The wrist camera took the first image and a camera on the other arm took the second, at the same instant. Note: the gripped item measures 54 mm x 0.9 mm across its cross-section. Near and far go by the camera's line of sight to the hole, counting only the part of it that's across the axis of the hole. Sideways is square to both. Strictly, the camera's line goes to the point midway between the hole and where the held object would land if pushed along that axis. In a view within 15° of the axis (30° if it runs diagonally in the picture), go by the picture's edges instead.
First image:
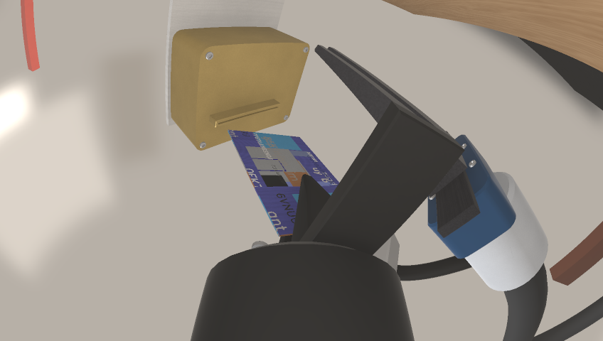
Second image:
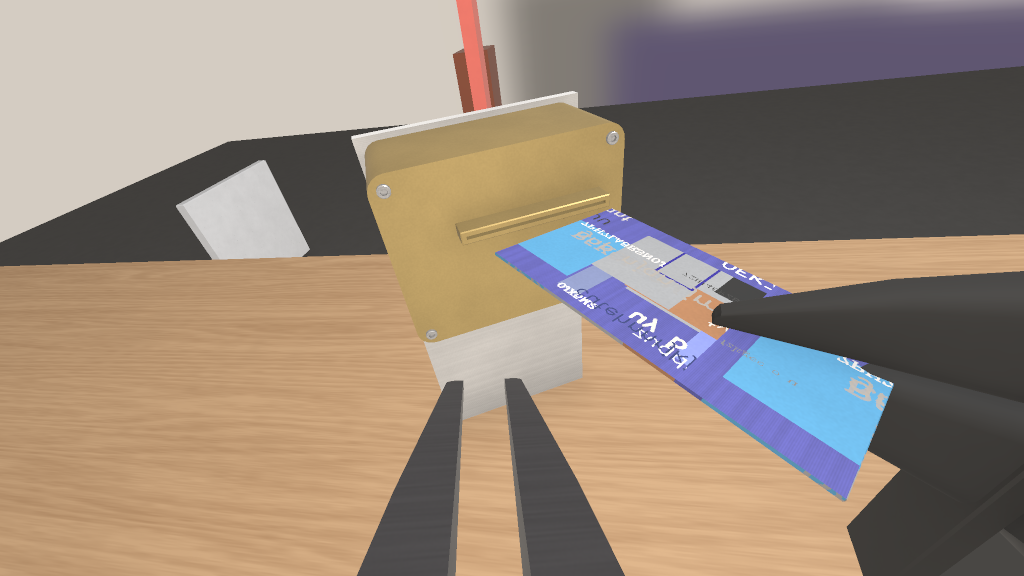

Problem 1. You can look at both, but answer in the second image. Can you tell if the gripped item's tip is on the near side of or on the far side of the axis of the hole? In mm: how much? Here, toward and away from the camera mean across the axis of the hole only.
Near side, 3.7 mm
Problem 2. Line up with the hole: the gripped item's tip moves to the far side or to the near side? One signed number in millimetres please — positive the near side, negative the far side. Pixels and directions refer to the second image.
-3.7
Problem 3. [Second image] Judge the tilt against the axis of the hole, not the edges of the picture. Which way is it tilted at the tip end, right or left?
left
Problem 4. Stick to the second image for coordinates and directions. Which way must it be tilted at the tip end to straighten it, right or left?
right
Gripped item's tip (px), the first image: [265, 133]
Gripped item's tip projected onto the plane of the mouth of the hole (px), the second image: [538, 206]
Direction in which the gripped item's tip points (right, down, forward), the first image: [-0.44, -0.59, 0.68]
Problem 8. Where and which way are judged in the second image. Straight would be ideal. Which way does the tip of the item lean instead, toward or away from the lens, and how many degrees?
Toward the lens, 19°
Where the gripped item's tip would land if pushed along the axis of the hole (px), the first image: [249, 120]
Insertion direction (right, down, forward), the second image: [-0.31, -0.54, 0.78]
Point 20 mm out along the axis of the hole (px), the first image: [269, 128]
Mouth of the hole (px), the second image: [538, 219]
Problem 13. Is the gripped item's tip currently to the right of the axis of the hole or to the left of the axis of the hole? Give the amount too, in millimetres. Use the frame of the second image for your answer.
Right, 3.1 mm
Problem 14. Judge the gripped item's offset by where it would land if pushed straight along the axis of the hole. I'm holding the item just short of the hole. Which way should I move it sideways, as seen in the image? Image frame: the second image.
Left.
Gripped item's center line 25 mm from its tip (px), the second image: [624, 264]
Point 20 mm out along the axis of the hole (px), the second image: [561, 244]
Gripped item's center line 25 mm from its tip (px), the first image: [279, 153]
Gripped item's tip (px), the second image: [560, 228]
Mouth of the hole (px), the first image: [251, 114]
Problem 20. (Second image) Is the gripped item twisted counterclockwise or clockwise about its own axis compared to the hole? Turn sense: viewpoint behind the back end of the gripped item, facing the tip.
Clockwise
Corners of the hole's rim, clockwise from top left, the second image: [469, 236], [602, 200], [602, 203], [470, 239]
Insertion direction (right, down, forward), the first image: [-0.71, -0.60, 0.38]
